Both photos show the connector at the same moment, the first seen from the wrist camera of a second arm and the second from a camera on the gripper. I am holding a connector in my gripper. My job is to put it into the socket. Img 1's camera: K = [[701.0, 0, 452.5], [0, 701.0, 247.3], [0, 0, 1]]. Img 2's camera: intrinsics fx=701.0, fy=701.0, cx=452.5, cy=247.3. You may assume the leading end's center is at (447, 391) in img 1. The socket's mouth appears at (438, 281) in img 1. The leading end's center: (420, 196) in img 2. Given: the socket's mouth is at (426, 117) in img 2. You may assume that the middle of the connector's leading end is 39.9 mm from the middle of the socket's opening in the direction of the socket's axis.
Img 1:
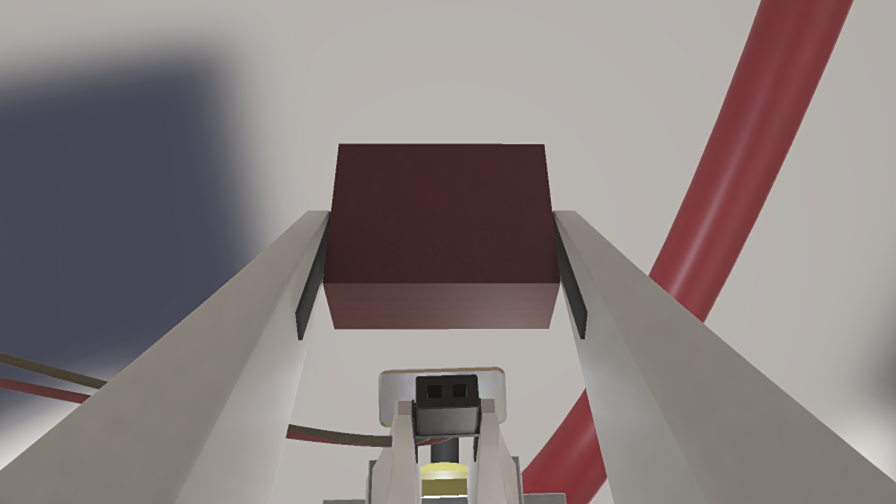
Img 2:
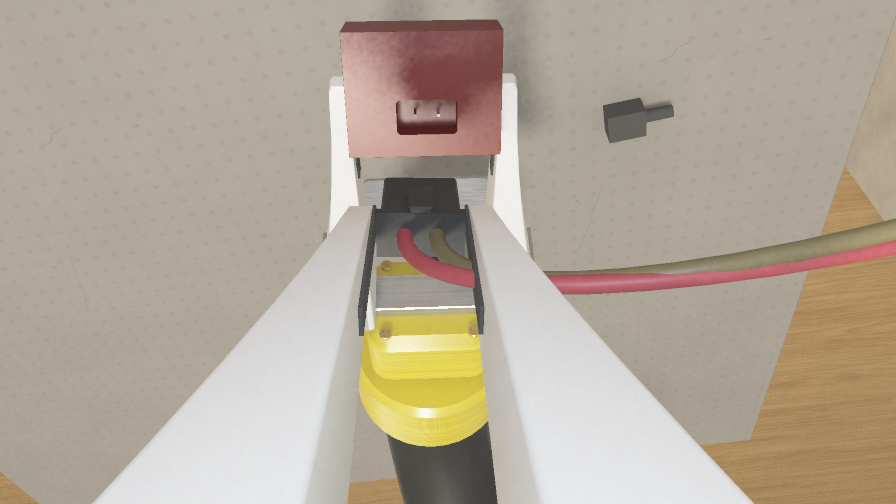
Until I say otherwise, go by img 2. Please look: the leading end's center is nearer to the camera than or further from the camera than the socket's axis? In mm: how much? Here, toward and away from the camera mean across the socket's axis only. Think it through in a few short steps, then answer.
Img 2: leading end at (420, 196), socket at (426, 117)
Img 1: leading end at (447, 391), socket at (438, 281)
Let g be the gap along the axis, d the offset away from img 2's camera, and s the offset to the right in img 2
s ≈ -1.9 mm
In img 2 it looks 16.2 mm out along the axis: 0.28 g + 0.96 d + 0.02 s = 16.2
In img 1 it looks 25.9 mm out along the axis: 0.54 g + 0.84 d = 25.9
Solving: g = 39.6 mm, d = 5.4 mm
=> Further, 5.4 mm

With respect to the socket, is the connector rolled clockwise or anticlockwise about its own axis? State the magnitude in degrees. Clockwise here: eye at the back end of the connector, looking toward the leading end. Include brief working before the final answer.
Across its leading end, its midline runs from (384, 196) to (456, 196)
Matched to the socket, that would run from (384, 197) to (456, 195)
So it's rolled about 2° clockwise
=> Clockwise, 2°

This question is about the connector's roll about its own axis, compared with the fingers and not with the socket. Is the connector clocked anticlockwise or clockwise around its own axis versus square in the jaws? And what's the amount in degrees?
Clockwise, 1°
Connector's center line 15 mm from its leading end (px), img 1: (446, 415)
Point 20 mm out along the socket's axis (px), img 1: (438, 331)
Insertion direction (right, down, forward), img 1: [0.01, -0.58, -0.82]
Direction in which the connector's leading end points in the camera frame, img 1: [0.01, -0.58, -0.82]
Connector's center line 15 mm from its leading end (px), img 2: (420, 226)
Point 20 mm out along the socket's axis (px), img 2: (427, 141)
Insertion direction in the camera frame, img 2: [-0.04, -0.45, 0.89]
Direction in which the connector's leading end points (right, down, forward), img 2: [-0.04, -0.45, 0.89]
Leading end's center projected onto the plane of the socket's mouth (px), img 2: (420, 137)
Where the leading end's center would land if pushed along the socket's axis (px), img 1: (448, 305)

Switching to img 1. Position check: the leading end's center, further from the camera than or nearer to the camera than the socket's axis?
Nearer
